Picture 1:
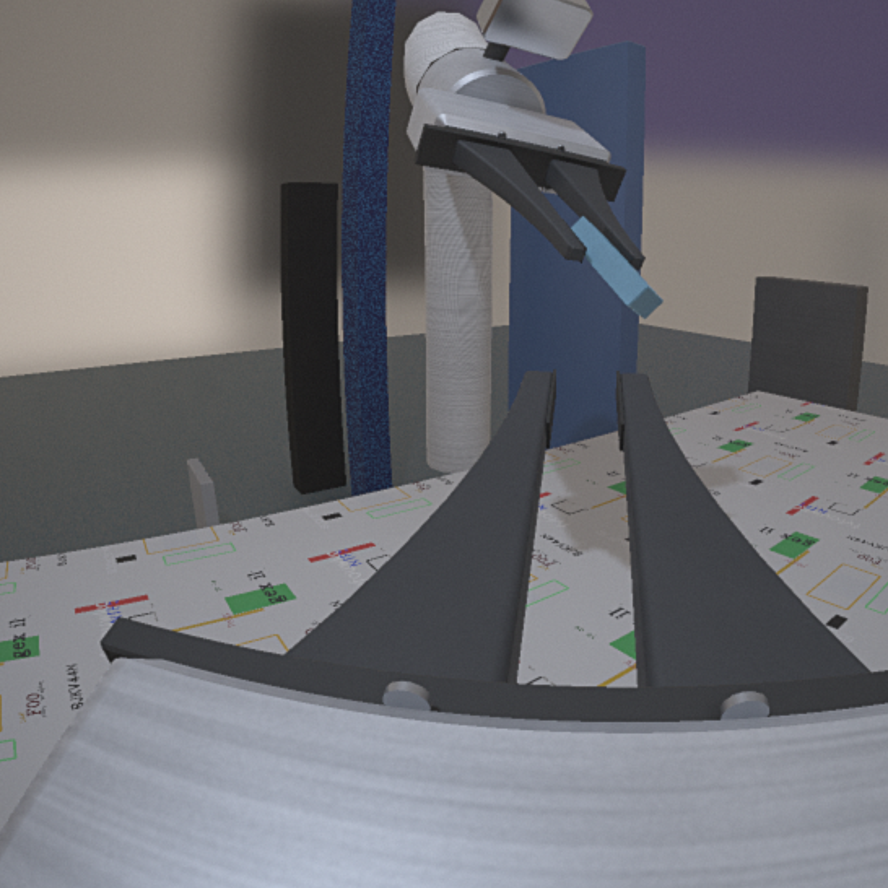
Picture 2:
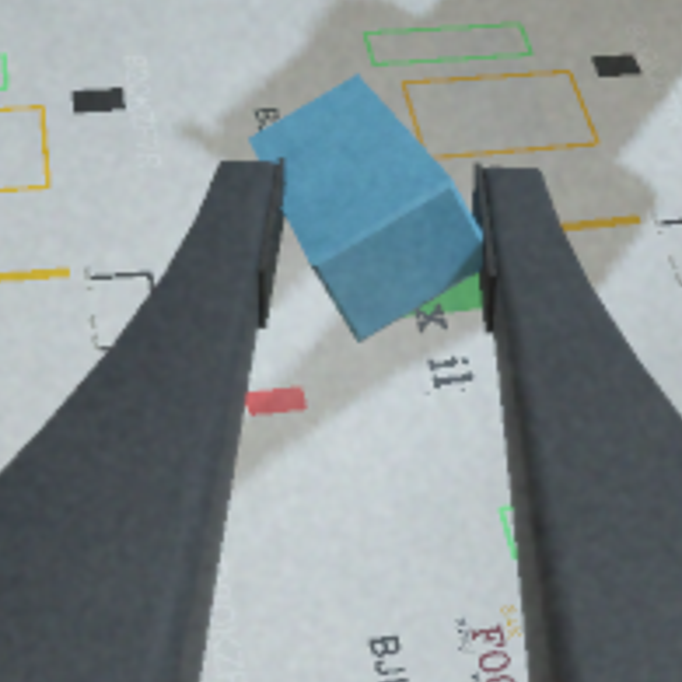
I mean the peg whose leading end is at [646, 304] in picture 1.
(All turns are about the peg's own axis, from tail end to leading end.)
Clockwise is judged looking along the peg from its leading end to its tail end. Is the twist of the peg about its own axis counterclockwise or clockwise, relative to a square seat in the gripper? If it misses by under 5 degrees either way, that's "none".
clockwise
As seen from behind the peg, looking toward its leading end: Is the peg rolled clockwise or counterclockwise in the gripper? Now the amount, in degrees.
counterclockwise, 30 degrees
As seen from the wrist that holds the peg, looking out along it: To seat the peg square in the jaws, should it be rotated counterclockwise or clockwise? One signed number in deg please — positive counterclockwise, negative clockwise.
-30
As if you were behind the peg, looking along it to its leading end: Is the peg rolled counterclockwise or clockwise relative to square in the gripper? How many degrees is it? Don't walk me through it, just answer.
counterclockwise, 30 degrees
